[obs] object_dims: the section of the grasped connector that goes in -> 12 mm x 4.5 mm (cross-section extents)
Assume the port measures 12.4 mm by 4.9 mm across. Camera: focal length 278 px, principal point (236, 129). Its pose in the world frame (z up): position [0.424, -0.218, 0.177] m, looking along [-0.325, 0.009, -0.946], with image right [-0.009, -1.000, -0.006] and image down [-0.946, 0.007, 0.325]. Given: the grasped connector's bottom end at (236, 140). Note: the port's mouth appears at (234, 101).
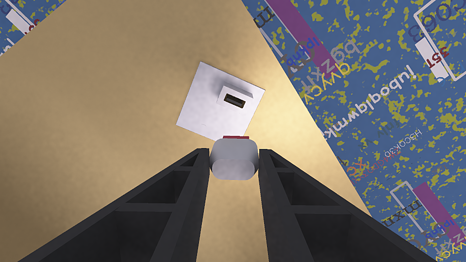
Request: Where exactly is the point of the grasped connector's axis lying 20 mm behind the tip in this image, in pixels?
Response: (234, 156)

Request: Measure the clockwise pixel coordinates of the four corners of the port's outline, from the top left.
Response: (226, 93), (245, 101), (242, 108), (223, 100)

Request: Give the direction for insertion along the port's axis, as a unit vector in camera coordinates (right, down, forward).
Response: [0.01, -0.32, 0.95]

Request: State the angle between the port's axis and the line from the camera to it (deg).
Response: 13

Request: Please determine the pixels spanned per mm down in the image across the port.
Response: 1.7

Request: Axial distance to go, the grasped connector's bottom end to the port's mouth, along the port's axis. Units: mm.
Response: Can't tell exactly from nearly end-on: roughly 26 to 44 mm. A look from the side would settle it.

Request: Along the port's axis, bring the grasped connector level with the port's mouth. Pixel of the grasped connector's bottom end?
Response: (236, 115)

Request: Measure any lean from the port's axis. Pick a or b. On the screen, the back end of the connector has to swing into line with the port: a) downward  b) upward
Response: a

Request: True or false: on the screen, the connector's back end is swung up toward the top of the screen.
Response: True

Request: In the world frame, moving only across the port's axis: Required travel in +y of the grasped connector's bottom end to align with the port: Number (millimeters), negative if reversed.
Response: 1.0

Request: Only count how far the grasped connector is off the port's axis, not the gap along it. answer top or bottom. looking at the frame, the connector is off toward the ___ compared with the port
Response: bottom

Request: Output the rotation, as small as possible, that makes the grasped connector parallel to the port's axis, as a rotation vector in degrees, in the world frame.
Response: [1, -3, 0]

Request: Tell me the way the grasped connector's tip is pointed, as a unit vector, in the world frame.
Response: [-0.05, -0.02, -1.00]

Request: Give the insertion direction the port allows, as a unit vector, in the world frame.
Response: [0.00, 0.00, -1.00]

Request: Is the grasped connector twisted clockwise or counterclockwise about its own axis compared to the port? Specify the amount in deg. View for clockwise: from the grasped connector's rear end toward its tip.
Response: 23° counterclockwise
